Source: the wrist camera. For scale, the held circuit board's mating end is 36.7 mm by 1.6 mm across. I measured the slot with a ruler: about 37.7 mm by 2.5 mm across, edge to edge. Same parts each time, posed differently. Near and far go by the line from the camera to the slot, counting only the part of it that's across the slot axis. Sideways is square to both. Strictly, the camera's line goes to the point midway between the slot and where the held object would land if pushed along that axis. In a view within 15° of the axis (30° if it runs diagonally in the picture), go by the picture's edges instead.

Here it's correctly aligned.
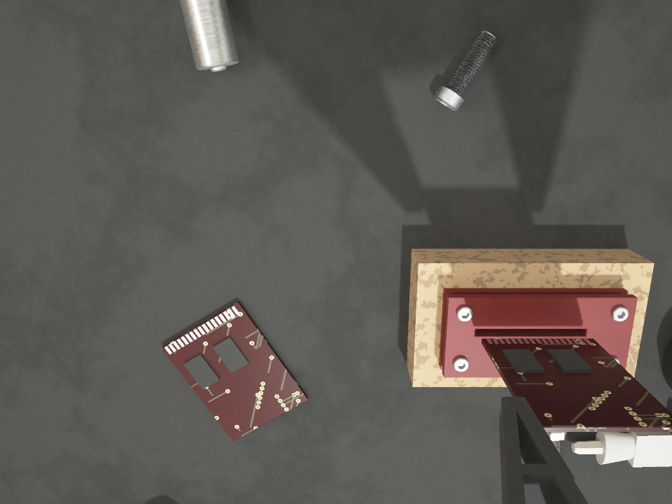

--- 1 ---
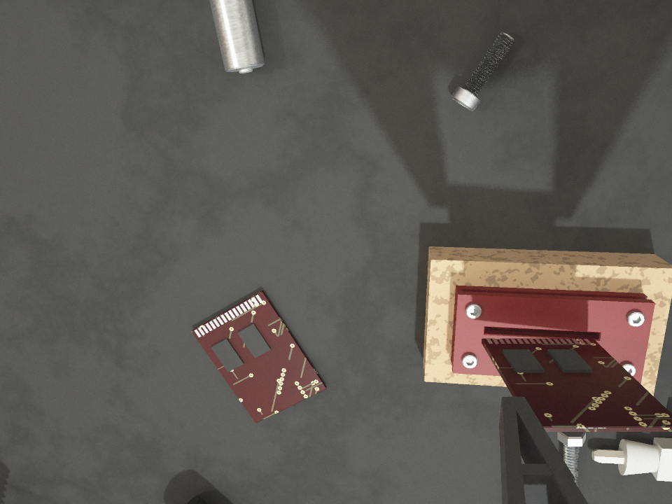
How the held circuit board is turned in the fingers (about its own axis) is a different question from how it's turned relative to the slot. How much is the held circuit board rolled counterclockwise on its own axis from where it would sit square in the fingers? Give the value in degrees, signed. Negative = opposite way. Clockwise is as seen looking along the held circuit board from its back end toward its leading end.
0
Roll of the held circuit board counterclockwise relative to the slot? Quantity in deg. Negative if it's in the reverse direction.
0
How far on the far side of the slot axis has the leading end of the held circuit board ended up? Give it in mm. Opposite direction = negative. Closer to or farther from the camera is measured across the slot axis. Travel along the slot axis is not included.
-1.5

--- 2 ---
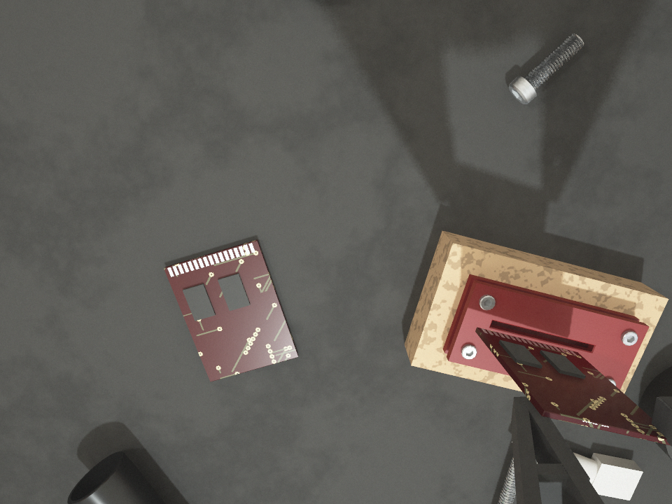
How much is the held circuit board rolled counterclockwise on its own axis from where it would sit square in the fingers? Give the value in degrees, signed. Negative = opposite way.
-16
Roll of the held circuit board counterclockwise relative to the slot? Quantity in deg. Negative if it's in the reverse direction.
-1
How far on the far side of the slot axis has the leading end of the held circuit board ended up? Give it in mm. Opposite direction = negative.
-6.8

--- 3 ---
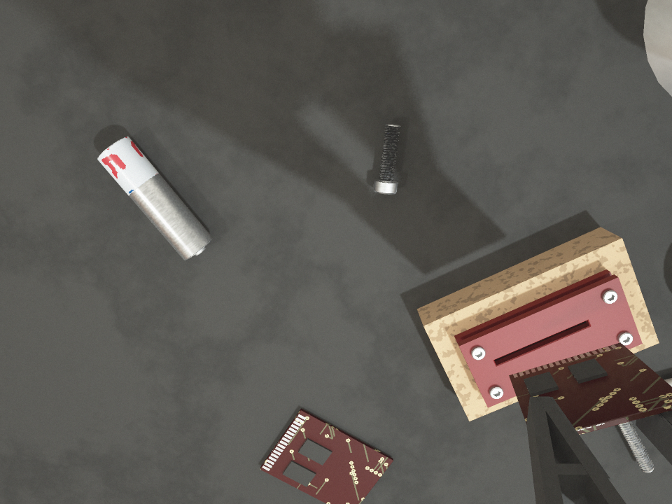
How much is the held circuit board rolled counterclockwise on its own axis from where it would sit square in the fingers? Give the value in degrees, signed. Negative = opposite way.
21
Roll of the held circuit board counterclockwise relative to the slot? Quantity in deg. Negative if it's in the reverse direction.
-4
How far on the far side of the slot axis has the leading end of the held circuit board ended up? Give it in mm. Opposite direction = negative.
-6.4

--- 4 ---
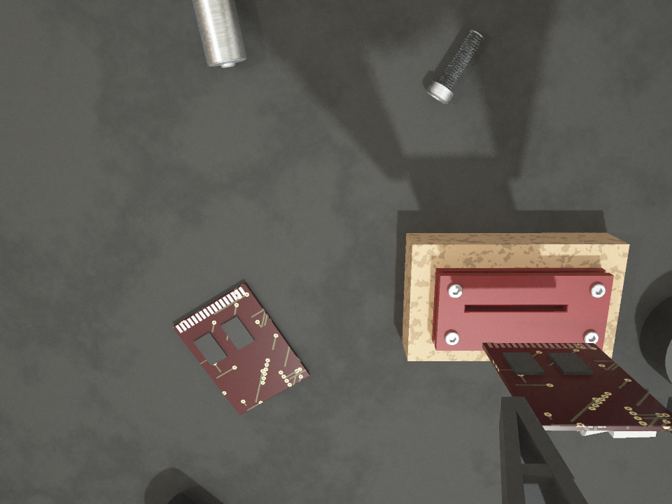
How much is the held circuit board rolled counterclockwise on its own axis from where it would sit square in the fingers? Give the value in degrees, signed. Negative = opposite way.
0
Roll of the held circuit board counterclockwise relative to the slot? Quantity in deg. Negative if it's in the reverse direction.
0
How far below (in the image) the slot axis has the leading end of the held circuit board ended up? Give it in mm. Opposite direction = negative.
3.6

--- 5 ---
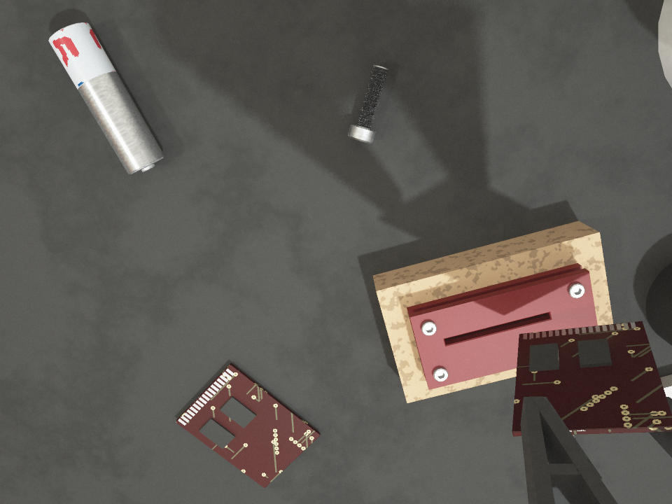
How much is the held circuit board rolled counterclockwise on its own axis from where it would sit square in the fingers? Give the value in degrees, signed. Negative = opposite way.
19
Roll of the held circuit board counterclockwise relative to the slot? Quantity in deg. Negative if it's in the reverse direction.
2

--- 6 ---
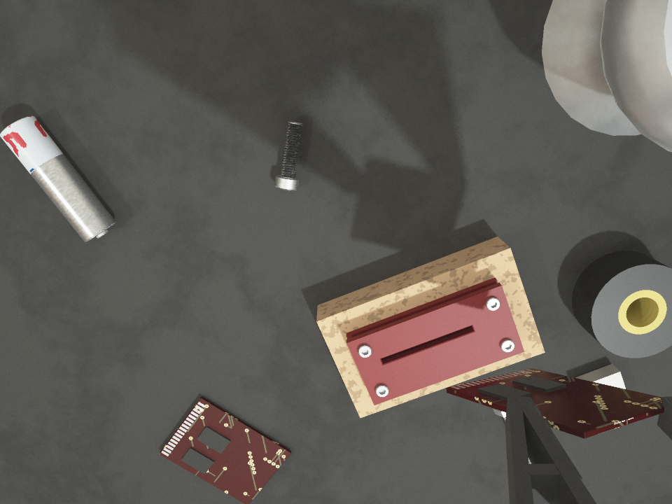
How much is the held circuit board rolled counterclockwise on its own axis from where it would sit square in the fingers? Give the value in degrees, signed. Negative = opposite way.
4
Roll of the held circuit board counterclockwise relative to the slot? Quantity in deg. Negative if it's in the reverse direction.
-22

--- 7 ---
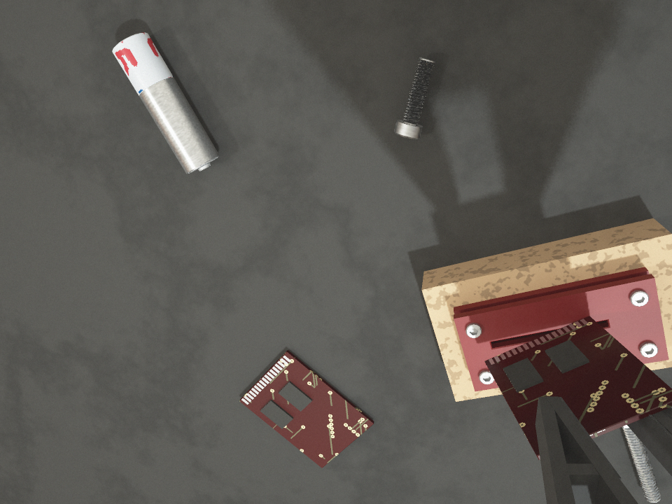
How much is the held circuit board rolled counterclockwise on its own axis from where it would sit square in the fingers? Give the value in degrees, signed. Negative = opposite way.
26
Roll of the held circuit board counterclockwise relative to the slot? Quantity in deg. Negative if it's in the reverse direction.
8
